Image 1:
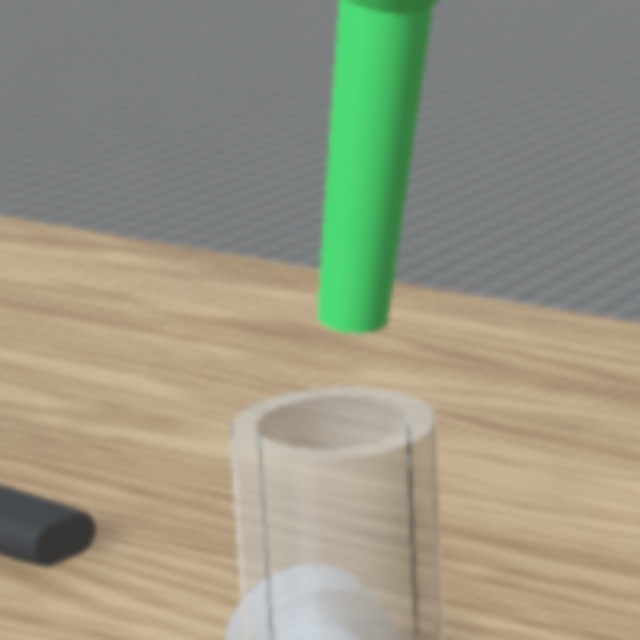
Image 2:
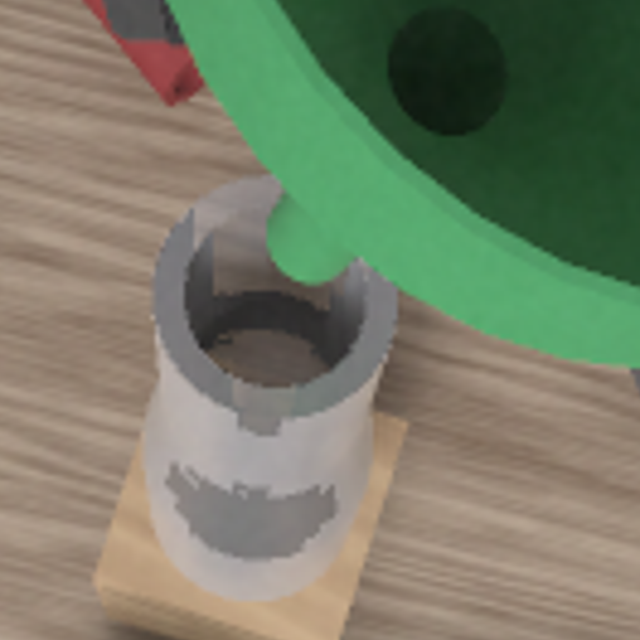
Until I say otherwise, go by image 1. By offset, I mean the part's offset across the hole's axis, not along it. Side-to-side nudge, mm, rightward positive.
-2.7 mm
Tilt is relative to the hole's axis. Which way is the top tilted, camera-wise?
Toward the camera.
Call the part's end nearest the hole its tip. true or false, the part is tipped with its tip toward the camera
false
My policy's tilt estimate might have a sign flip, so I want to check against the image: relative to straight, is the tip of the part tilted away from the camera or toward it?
The tip is tilted away from the camera.
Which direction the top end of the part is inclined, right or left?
It is inclined to the right.
